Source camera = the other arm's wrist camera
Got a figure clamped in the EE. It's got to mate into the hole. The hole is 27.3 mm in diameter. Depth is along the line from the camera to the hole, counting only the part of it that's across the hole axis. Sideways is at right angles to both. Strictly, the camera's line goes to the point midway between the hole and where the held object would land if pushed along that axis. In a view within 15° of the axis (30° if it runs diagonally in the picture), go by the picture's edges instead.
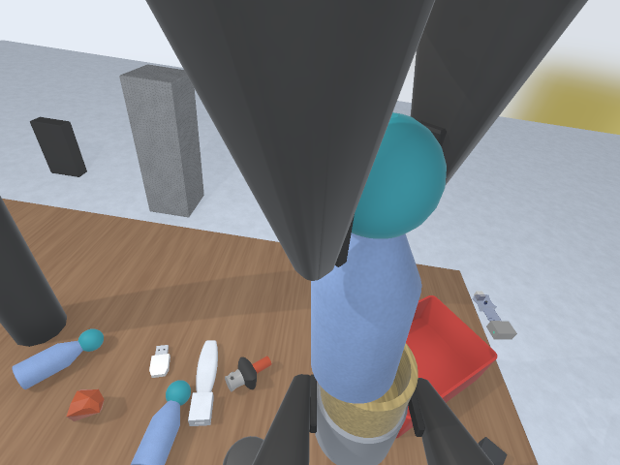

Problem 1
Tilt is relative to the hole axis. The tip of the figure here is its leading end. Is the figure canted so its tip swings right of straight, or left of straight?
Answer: Right

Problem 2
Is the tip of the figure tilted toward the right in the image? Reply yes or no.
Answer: yes

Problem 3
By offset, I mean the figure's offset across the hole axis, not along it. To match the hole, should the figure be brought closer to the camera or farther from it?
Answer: Farther

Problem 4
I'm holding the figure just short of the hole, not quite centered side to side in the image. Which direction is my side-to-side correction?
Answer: Rightward.

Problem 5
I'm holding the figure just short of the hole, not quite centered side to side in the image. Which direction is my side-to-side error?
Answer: Leftward.

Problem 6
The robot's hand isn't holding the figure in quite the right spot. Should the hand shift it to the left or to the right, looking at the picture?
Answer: It should shift it to the right.
